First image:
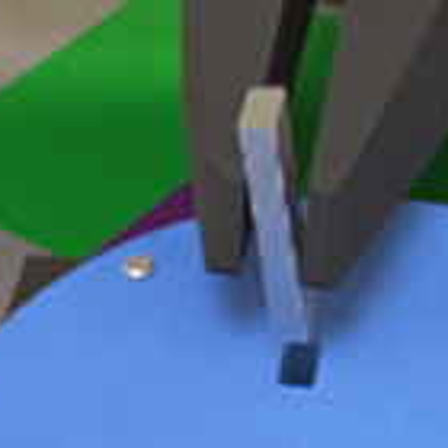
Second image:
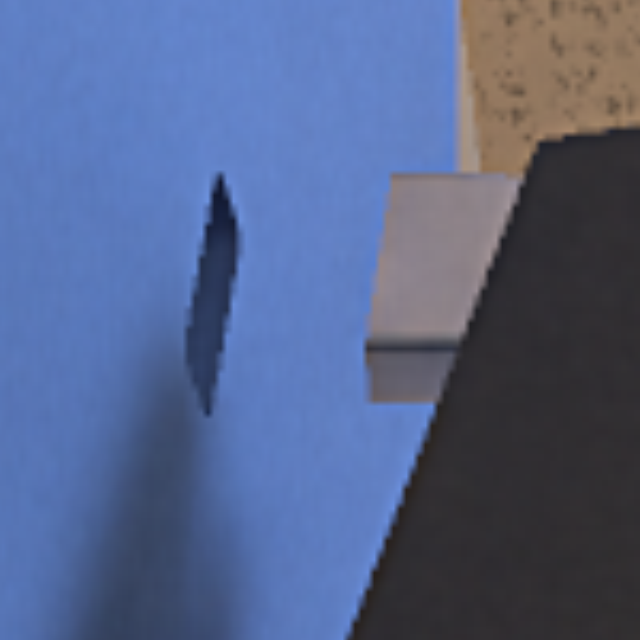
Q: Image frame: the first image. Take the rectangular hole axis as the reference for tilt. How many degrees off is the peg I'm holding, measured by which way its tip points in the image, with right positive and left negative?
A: 9°
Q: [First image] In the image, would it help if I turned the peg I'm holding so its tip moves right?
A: No
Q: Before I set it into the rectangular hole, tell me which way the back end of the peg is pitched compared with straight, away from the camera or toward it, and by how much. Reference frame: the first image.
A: Away from the camera by 2°
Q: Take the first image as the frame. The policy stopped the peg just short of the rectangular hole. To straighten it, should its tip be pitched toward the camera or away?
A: Its tip should be pitched away from the camera.
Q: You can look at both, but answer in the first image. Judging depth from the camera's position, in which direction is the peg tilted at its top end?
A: Away from the camera's position
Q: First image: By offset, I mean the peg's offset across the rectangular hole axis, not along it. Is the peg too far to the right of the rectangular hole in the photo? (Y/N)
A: N
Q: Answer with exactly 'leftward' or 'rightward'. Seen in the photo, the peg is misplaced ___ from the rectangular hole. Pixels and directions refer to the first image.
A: leftward
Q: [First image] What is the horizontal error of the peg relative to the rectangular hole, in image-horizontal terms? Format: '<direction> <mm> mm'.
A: left 0.8 mm
